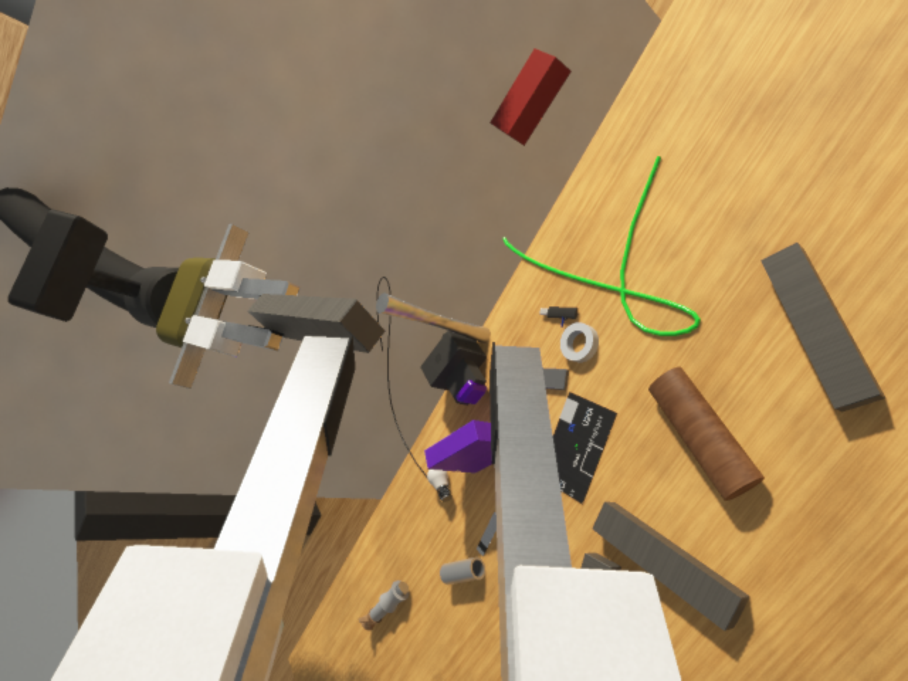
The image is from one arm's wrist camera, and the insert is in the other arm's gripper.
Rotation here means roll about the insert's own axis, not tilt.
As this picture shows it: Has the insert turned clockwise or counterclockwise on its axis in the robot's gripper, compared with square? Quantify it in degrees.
clockwise, 22°
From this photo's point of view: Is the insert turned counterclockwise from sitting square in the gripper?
no
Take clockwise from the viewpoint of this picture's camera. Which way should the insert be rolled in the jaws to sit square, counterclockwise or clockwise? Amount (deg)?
counterclockwise, 22°
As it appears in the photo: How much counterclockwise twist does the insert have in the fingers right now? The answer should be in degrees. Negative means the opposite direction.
-22
